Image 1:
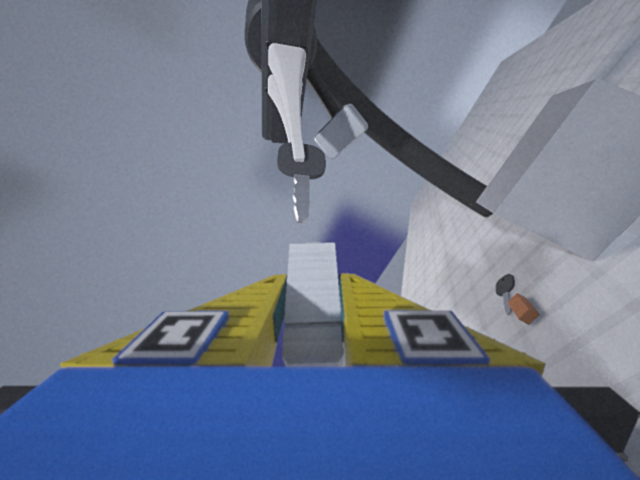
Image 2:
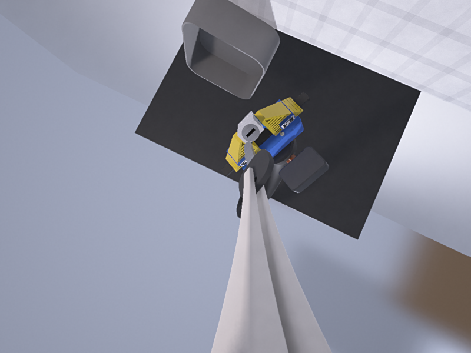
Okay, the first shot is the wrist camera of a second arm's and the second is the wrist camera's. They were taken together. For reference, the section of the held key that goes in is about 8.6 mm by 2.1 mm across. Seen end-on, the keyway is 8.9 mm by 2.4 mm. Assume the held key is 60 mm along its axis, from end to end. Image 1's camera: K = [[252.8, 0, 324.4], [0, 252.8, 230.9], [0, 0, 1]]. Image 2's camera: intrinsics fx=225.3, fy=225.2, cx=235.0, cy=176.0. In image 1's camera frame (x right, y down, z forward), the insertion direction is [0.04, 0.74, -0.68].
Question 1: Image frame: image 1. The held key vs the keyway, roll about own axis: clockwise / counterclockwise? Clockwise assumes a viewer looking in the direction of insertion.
Counterclockwise

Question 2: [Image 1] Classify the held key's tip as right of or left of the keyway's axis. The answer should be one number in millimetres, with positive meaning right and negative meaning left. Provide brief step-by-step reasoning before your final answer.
Tip at (299, 221), keyway at (312, 252)
Gap along the axis ≈ 18.4 mm
Pushed straight in, it lands at (298, 252)
Its miss has a component of 13.9 px left
Scale that way ≈ 2.36 px/mm
Offset = 13.9 / 2.36 = 5.9 mm
Answer: -5.9

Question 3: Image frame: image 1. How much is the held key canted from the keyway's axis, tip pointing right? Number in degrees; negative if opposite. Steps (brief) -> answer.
Tip at (299, 221)
30 mm back along its center line: (301, 178)
If it were straight, that would be at (301, 183)
The difference has a component of 0.0 px right
At about 1.83 px/mm, that's 0.0 / 1.83 = 0.0 mm
Its rear end leans asin(0.0 / 30) = 0° that way
Answer: 0

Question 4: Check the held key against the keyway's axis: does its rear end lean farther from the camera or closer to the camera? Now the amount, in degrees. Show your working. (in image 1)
Tip at (299, 221)
30 mm back along its center line: (301, 178)
If it were straight, that would be at (301, 183)
The difference has a component of 5.0 px closer to the camera
At about 1.5 px/mm, that's 5.0 / 1.5 = 3.3 mm
Its rear end leans asin(3.3 / 30) = 6° that way, so its tip points farther from the camera
Answer: Closer, 6°

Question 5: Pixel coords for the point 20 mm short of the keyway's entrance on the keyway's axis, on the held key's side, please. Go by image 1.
(312, 219)

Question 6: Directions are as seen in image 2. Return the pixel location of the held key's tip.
(246, 144)

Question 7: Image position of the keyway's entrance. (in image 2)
(250, 132)

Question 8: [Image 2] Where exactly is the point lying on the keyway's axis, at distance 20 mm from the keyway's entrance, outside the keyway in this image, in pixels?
(251, 139)

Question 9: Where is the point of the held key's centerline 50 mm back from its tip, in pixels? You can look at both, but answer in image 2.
(256, 177)

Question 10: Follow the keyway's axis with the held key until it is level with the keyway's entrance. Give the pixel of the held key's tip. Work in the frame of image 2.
(245, 138)

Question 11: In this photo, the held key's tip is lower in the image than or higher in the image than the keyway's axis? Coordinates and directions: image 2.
Lower

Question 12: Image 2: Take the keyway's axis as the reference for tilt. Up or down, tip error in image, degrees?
Up 4°

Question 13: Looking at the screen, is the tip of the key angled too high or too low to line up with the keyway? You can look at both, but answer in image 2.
Too high
